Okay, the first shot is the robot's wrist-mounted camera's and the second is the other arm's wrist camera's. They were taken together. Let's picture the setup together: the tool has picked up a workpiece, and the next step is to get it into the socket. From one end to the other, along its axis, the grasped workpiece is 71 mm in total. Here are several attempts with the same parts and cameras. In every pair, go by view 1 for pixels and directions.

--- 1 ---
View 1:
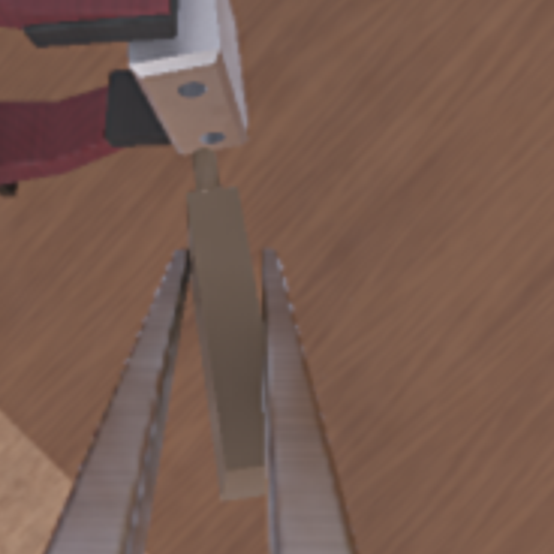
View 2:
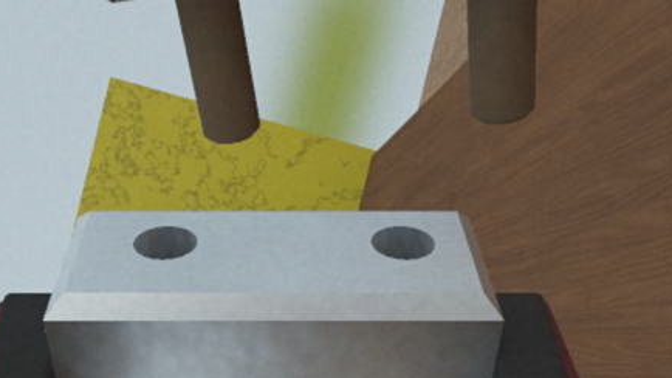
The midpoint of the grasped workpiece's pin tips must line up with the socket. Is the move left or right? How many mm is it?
right, 1.6 mm
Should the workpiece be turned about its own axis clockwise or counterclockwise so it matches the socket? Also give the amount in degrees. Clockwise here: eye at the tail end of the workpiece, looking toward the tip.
counterclockwise, 12°
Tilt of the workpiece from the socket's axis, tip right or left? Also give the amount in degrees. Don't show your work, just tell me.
left, 3°
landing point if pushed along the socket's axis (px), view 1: [197, 130]
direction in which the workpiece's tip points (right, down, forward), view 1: [-0.14, -0.89, 0.42]

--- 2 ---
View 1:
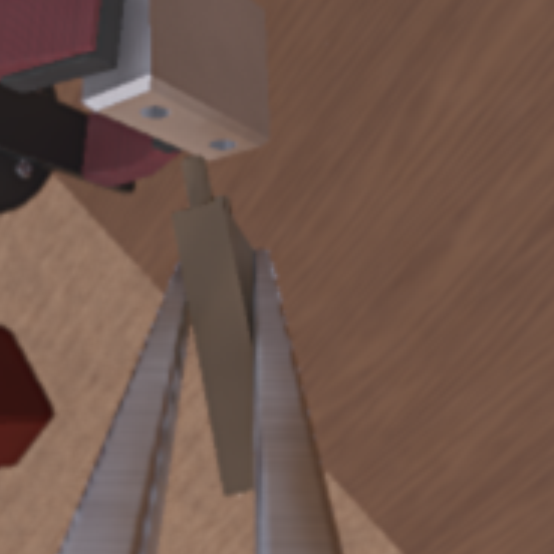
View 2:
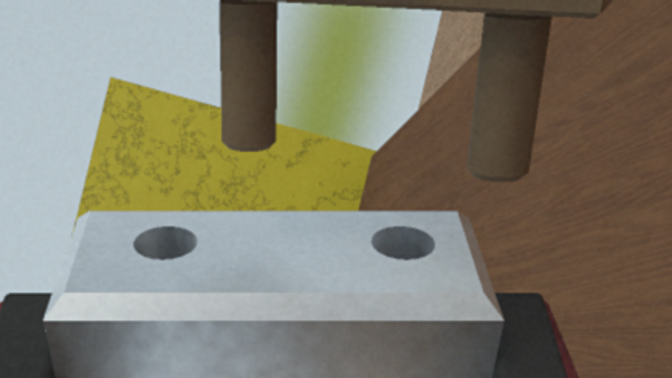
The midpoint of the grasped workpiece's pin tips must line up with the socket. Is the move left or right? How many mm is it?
left, 3.5 mm
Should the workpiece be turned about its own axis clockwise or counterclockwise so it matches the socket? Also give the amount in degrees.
counterclockwise, 24°
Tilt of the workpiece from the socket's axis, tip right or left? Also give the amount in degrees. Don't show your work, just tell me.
left, 9°
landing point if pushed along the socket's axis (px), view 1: [205, 141]
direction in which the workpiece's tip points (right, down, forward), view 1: [-0.19, -0.93, 0.30]
